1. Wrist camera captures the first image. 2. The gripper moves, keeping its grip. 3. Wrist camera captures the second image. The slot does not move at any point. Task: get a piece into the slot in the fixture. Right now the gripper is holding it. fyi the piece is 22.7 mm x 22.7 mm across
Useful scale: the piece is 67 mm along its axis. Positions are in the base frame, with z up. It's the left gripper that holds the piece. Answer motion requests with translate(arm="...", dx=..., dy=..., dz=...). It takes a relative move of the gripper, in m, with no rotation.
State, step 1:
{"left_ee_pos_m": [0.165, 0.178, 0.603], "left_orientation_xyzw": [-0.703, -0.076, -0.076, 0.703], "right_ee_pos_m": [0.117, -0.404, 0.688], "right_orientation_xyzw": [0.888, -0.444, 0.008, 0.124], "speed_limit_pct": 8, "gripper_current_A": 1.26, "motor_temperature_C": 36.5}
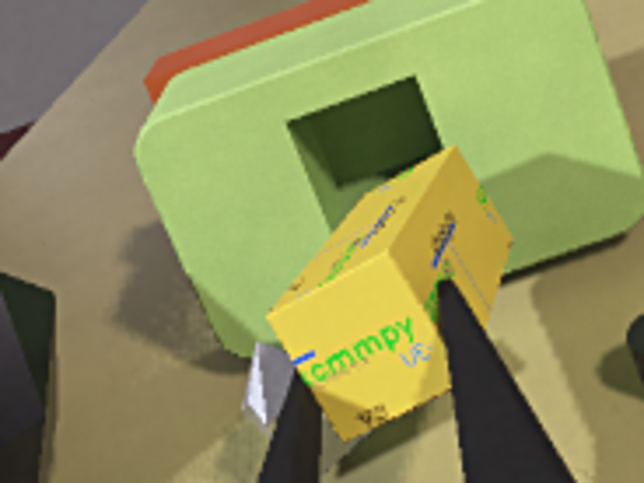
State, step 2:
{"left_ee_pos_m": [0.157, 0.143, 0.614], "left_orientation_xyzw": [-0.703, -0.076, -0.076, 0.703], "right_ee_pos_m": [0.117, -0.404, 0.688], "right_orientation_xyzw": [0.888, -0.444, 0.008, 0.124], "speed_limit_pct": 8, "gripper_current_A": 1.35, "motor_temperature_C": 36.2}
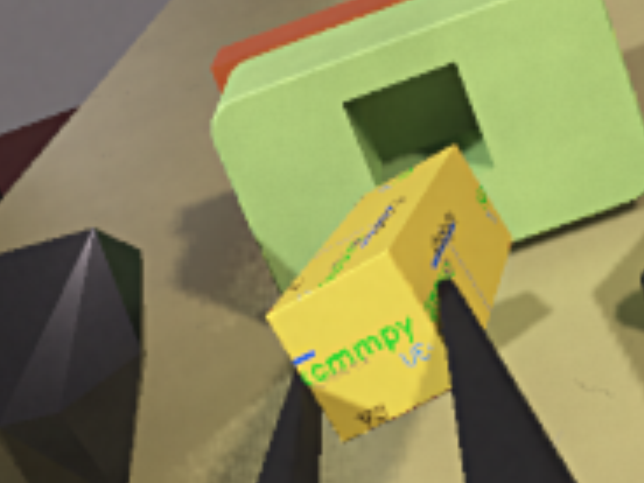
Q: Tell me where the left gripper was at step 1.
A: [0.165, 0.178, 0.603]
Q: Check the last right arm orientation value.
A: [0.888, -0.444, 0.008, 0.124]
